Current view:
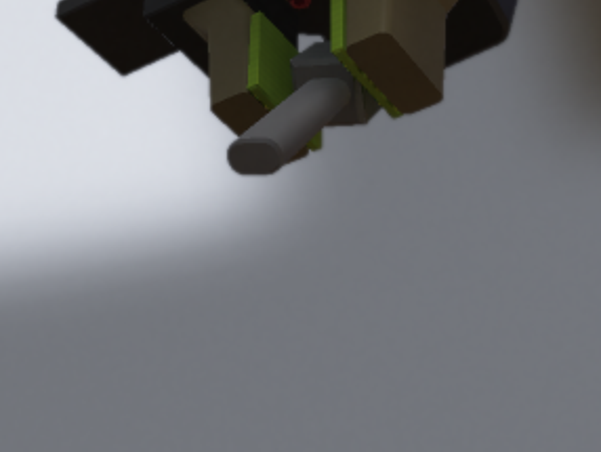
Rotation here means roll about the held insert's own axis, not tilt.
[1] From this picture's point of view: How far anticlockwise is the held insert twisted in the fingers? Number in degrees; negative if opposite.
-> -19
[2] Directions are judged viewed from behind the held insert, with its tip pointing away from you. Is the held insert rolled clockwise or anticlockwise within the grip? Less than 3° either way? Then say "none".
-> anticlockwise
